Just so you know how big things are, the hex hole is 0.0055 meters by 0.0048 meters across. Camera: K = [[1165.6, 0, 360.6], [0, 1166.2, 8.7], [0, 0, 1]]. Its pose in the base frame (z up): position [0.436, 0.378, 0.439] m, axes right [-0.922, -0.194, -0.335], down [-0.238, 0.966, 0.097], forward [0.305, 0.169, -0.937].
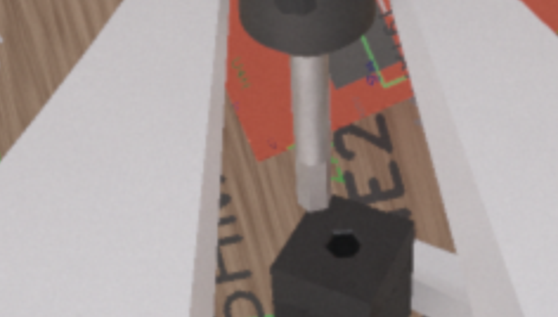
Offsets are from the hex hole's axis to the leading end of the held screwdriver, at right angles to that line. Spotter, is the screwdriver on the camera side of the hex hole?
Yes
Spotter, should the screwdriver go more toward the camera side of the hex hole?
No
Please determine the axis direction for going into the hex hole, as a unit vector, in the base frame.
[0.00, 0.86, -0.51]
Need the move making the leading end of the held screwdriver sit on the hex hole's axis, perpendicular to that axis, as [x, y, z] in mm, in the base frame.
[-3.2, -1.6, -2.7]
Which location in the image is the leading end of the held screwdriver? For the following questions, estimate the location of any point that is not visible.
(314, 200)
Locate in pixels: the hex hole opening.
(343, 243)
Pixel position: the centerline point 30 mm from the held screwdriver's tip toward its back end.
(308, 44)
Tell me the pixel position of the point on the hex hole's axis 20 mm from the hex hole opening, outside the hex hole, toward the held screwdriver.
(342, 152)
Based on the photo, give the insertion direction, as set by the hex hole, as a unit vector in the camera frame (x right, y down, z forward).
[0.00, 0.78, 0.62]
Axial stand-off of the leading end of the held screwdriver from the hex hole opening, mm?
11.7 mm
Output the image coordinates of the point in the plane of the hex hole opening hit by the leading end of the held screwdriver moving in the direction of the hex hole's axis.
(316, 252)
